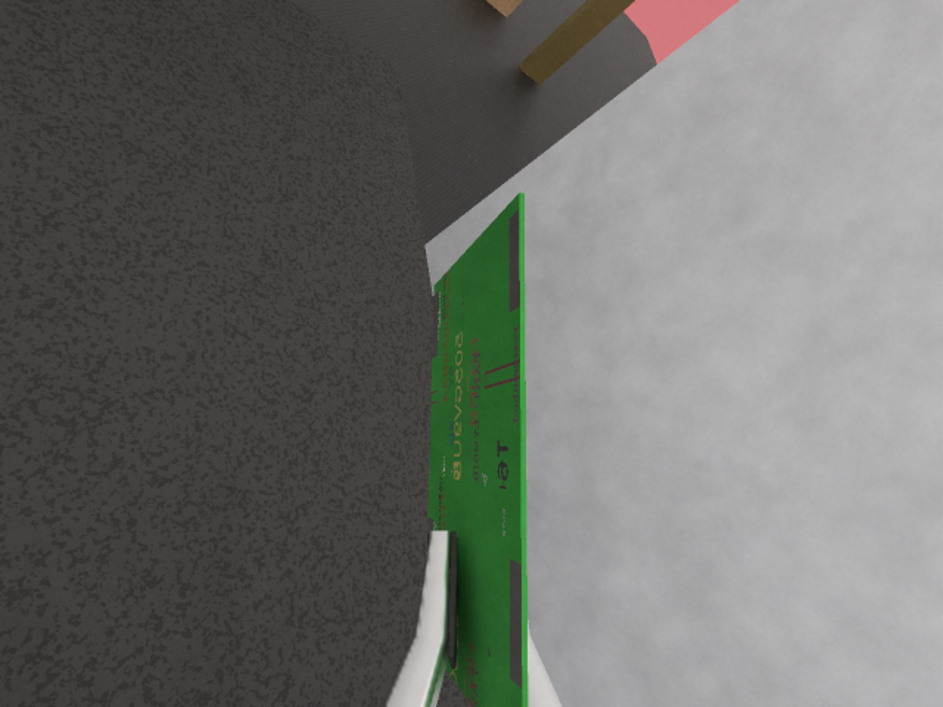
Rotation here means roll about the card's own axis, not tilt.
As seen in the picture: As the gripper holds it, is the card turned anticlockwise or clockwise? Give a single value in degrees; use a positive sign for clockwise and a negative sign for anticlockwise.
19
